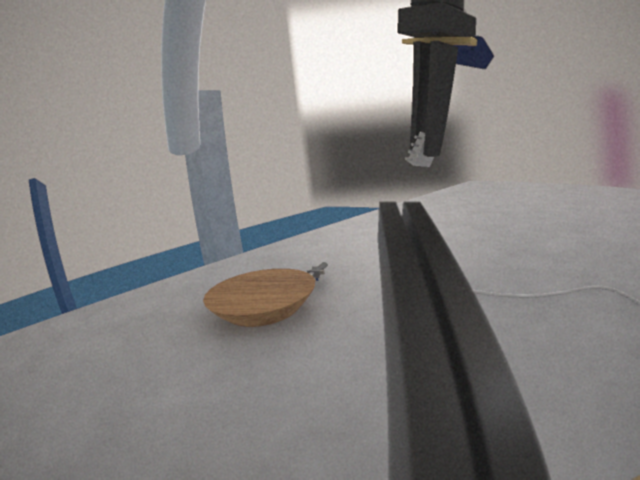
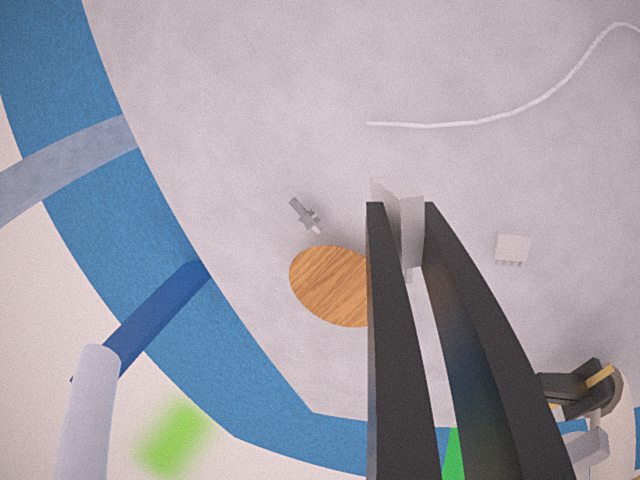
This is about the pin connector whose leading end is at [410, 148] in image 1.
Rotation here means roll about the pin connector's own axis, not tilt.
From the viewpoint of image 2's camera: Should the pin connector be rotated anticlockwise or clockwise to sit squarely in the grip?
clockwise
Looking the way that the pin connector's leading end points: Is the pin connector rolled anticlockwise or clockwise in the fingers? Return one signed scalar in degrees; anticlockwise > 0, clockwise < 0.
13
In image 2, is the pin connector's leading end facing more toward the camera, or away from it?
away
